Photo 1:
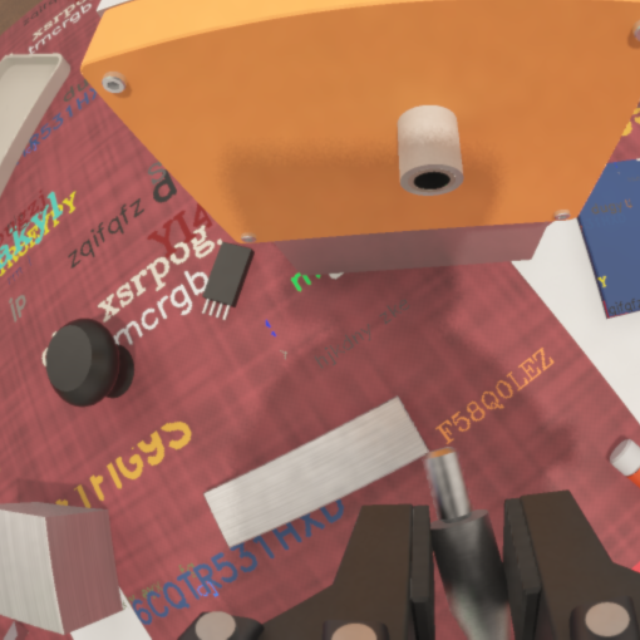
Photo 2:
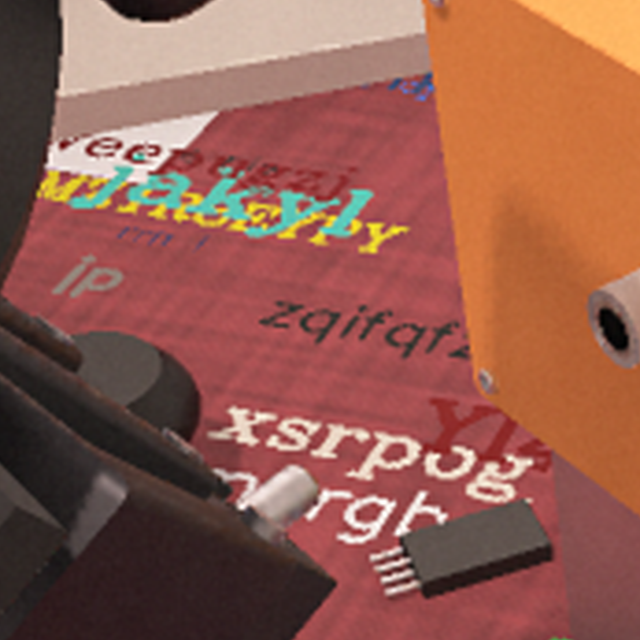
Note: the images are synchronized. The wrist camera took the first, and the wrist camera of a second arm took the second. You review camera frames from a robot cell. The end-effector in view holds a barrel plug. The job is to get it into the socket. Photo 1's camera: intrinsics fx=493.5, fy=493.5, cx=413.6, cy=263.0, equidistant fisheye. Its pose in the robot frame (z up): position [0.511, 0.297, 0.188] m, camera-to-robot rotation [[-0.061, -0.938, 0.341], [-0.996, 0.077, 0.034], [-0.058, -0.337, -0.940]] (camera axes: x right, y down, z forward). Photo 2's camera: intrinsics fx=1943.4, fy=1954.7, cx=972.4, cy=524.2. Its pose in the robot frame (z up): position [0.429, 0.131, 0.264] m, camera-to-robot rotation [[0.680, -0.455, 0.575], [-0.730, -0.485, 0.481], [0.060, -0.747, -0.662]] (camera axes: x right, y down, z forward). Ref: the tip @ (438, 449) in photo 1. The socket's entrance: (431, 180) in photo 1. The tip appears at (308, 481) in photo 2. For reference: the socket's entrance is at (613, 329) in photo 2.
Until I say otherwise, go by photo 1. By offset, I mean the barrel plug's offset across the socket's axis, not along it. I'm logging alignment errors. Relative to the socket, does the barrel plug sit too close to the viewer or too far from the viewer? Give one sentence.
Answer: It sits too far from the viewer.

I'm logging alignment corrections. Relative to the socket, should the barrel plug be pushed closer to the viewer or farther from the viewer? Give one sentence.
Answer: It should be pushed closer to the viewer.

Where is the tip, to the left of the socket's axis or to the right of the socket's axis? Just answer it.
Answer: left

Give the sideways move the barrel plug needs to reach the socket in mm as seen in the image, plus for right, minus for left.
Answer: +1.8 mm

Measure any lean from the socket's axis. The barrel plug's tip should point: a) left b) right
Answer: b

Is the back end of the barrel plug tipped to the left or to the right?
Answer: right
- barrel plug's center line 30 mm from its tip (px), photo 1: (487, 628)
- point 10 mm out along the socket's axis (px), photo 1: (436, 235)
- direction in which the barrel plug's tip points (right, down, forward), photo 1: [-0.25, -0.91, 0.32]
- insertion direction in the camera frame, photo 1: [-0.05, -0.94, 0.34]
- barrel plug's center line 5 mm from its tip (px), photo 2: (275, 505)
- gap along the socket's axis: 43.3 mm
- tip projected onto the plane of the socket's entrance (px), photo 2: (605, 333)
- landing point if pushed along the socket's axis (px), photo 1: (421, 185)
